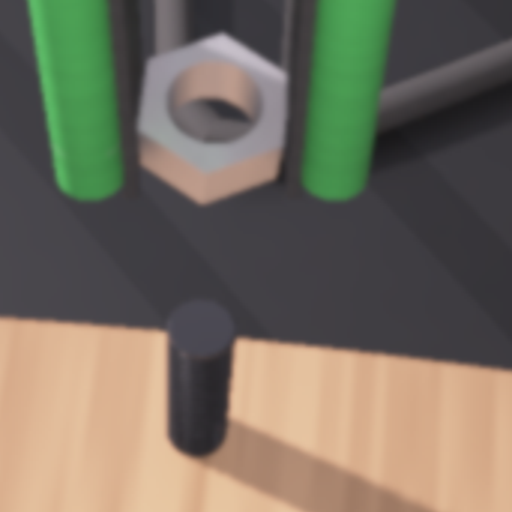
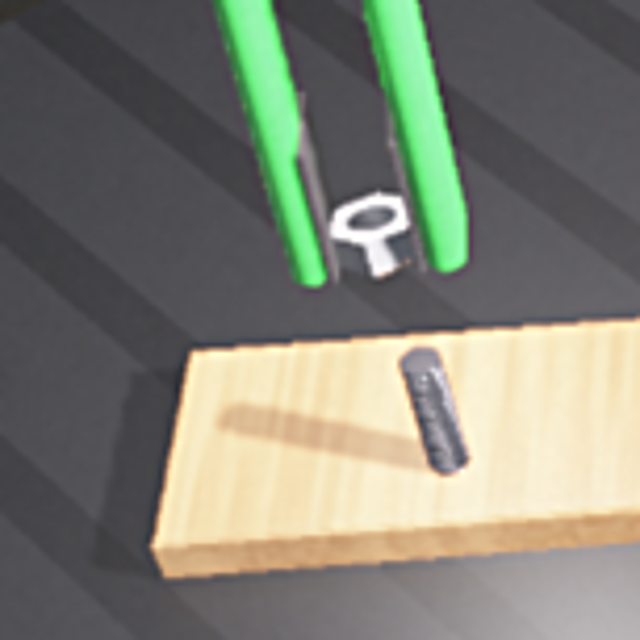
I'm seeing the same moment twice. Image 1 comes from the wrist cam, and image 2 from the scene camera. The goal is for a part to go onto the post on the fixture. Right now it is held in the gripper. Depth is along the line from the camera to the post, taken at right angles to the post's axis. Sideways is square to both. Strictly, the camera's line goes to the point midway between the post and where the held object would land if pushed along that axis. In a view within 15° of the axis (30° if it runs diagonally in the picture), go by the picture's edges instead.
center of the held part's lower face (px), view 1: (210, 136)
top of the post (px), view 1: (201, 327)
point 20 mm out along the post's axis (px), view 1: (206, 225)
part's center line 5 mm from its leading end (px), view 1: (213, 111)
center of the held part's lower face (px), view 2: (381, 252)
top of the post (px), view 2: (419, 359)
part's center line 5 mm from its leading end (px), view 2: (374, 227)
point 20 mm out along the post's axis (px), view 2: (394, 277)
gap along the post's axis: 29.4 mm
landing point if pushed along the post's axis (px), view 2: (419, 375)
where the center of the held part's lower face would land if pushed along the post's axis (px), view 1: (202, 297)

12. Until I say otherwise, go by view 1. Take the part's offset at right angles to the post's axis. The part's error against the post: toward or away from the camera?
Away

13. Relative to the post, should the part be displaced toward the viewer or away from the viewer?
Toward the viewer

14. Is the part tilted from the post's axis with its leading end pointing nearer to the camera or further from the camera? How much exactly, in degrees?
further, 11 deg

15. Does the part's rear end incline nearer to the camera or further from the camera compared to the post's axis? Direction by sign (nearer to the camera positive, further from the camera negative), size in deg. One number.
11

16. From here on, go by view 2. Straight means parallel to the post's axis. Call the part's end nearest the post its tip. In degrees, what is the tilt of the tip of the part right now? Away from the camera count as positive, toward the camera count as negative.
-11°

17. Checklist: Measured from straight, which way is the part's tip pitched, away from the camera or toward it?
The tip is pitched 11° toward the camera.
